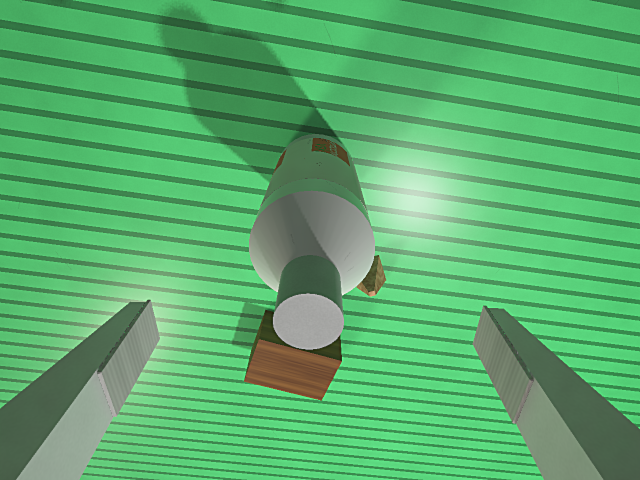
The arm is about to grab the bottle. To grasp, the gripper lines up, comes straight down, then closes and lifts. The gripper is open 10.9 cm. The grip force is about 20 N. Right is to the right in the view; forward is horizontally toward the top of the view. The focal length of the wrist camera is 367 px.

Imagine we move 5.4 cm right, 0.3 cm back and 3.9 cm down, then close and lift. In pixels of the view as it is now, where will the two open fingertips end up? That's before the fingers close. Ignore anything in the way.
[316, 266] and [566, 271]

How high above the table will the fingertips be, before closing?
17.1 cm

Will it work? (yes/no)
no
